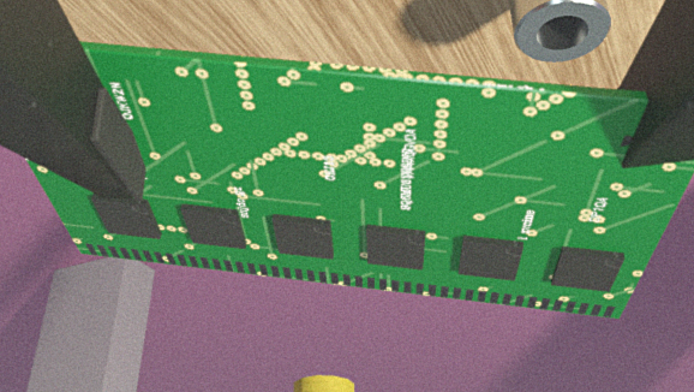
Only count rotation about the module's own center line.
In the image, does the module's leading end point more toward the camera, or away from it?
Away
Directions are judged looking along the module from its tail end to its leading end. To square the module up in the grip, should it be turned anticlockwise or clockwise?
Anticlockwise
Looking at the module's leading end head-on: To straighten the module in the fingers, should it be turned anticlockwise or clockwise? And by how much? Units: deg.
Clockwise, 8°
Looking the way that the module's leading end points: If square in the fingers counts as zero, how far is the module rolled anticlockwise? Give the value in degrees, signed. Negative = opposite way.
-8
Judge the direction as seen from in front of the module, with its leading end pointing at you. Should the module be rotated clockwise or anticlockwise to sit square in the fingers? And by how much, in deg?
Clockwise, 8°
